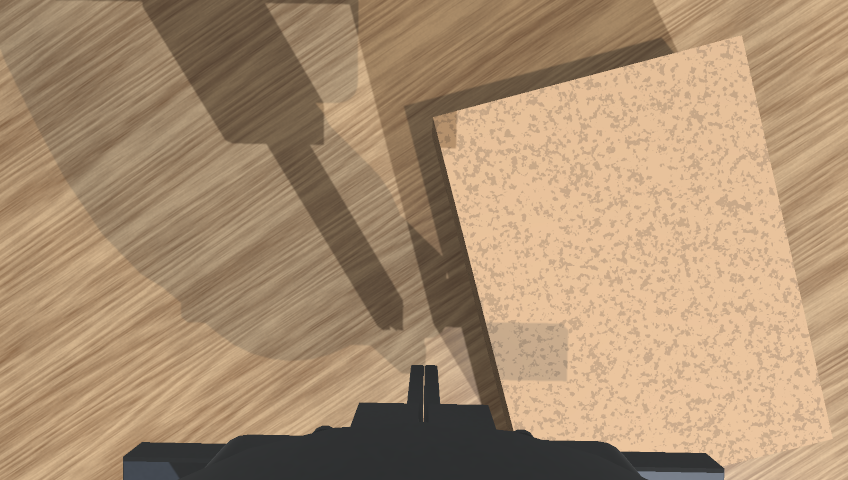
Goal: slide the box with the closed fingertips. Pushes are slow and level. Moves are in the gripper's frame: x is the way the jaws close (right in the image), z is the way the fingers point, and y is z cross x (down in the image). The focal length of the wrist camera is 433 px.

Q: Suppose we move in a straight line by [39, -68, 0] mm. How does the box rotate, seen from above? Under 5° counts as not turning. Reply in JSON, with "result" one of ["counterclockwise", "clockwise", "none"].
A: {"result": "clockwise"}

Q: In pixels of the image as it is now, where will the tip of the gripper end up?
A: [559, 158]

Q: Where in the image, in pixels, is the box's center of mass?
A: [615, 274]

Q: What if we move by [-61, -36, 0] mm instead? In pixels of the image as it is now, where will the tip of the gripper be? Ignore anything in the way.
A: [227, 258]
